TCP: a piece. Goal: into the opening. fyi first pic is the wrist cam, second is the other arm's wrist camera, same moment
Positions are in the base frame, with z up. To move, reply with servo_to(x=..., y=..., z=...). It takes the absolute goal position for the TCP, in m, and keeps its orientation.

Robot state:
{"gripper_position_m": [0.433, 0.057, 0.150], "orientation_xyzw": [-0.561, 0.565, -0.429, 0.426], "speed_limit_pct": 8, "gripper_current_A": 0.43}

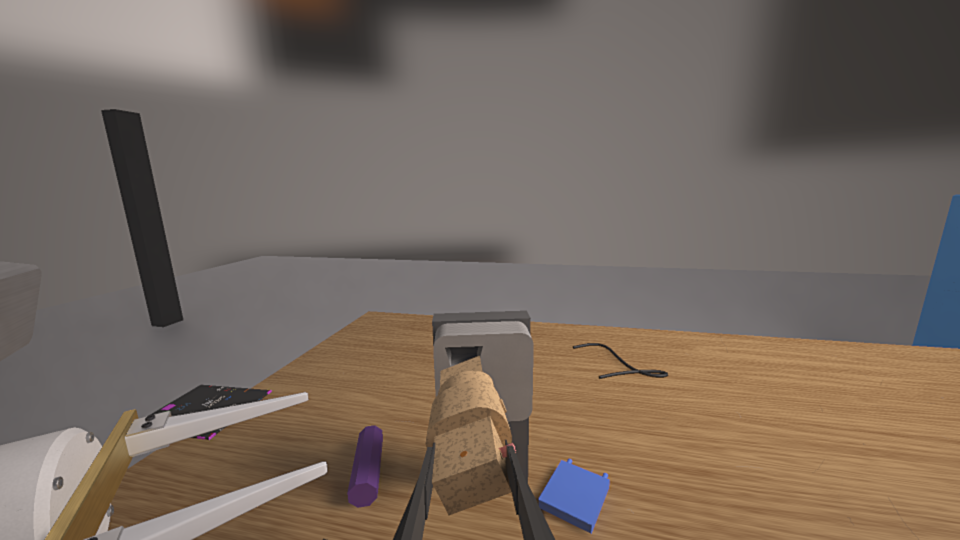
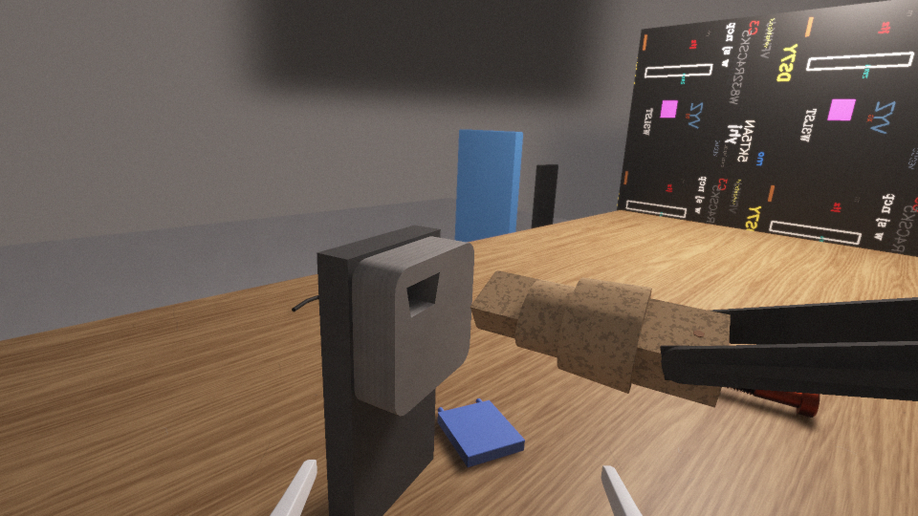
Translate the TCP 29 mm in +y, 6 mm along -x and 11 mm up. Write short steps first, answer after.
Now at [0.433, 0.057, 0.150]
Move by [-0.006, 0.029, 0.011]
x: 0.433 - 0.006 = 0.427
y: 0.057 + 0.029 = 0.086
z: 0.150 + 0.011 = 0.161
Answer: servo_to(x=0.427, y=0.086, z=0.161)
